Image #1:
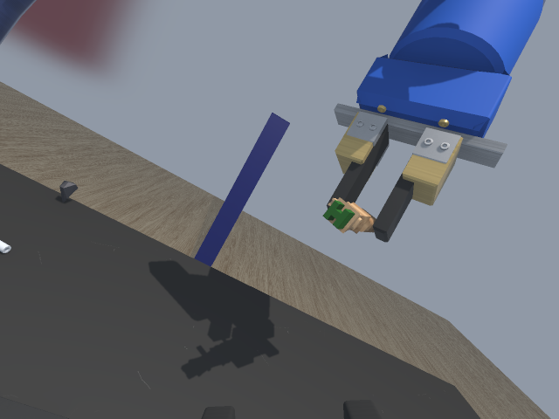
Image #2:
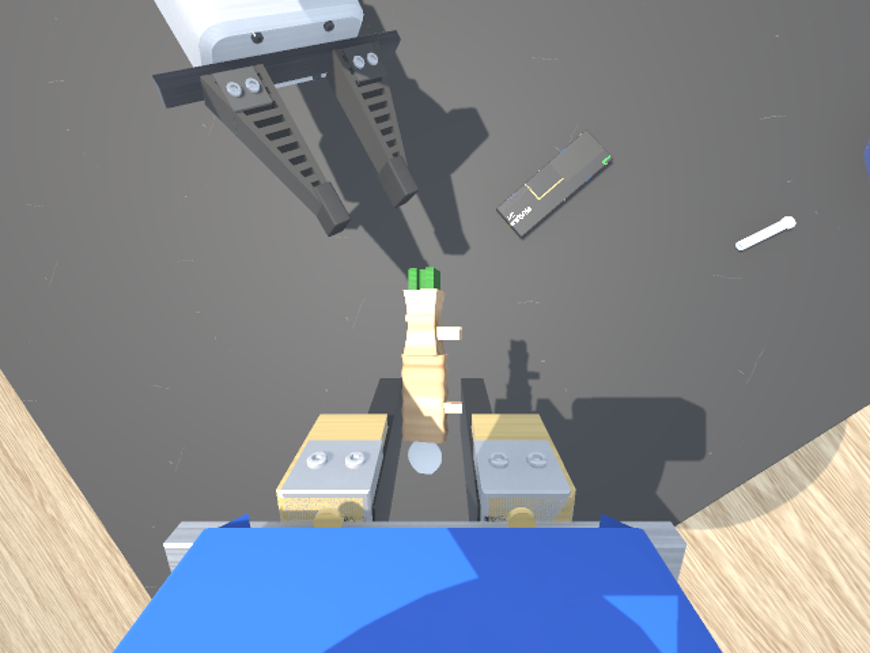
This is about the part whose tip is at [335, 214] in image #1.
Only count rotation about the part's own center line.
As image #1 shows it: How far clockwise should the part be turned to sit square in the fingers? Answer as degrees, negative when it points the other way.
-15
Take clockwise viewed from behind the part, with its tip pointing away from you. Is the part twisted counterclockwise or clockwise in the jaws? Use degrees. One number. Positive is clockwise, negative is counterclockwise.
-15
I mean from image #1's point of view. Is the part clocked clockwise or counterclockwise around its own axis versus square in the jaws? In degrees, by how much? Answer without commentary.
15° clockwise
